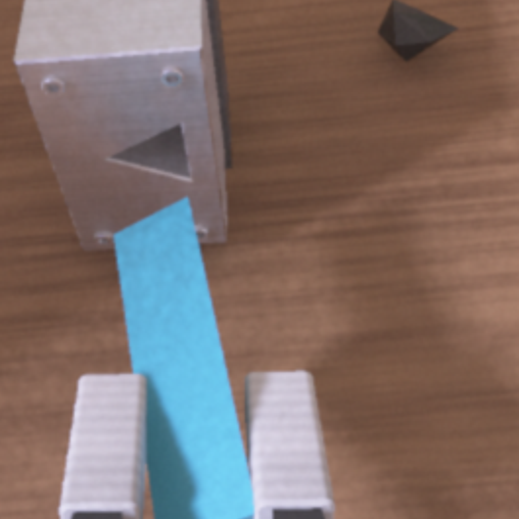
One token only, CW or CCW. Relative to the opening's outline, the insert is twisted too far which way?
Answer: CW
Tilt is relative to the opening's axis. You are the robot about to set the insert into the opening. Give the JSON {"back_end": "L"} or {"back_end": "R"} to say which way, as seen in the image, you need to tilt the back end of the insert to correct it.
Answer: {"back_end": "L"}
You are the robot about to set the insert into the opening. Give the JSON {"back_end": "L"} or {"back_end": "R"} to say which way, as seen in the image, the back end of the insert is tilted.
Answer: {"back_end": "R"}
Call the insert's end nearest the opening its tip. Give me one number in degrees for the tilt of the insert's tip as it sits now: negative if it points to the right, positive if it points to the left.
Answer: +9.8°
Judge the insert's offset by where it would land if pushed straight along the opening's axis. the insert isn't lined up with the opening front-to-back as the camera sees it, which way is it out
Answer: back, away from the camera
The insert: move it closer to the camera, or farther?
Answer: Closer
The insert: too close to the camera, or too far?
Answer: Too far
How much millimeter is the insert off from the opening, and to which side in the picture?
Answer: 0.9 mm to the right
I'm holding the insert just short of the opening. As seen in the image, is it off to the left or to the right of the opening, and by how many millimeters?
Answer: To the right, 0.9 mm
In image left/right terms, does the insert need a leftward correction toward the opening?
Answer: Yes
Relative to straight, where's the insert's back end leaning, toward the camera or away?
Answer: It's leaning toward the camera.
